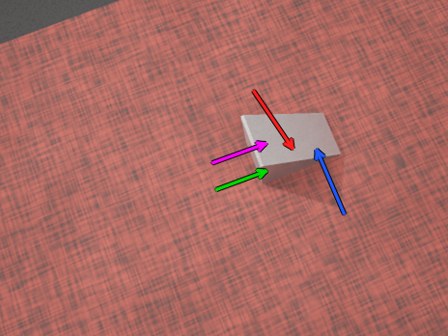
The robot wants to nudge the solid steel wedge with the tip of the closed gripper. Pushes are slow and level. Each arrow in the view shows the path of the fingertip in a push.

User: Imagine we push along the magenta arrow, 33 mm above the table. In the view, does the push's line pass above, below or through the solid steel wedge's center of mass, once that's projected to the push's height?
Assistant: Through it

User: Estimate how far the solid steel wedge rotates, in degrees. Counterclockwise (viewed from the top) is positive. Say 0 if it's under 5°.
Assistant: 0
